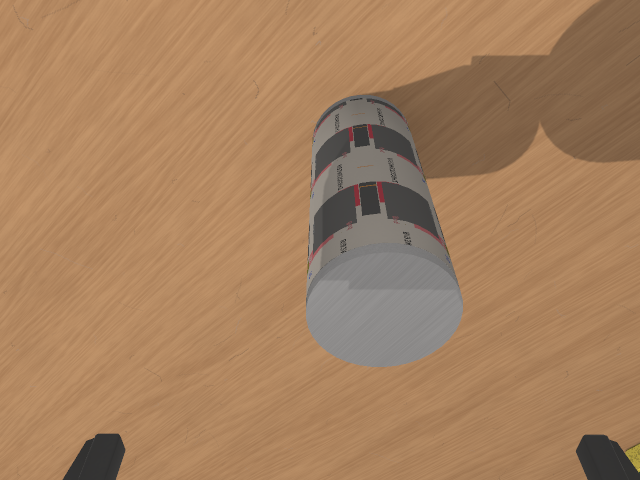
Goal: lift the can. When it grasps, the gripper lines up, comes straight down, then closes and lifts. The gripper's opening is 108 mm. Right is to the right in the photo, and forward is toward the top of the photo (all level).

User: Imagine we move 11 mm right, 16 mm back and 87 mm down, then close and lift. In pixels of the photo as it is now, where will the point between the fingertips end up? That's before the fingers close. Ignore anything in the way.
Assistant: [367, 265]

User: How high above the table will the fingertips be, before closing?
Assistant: 104 mm

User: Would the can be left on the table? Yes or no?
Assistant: No

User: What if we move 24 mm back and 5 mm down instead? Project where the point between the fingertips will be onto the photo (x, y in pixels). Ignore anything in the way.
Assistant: [346, 475]

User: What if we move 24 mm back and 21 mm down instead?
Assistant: [344, 424]

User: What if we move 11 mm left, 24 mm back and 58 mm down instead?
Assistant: [309, 334]

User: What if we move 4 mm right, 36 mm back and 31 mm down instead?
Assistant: [354, 421]

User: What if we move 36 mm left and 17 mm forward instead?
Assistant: [189, 394]

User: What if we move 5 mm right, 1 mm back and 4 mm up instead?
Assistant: [372, 461]
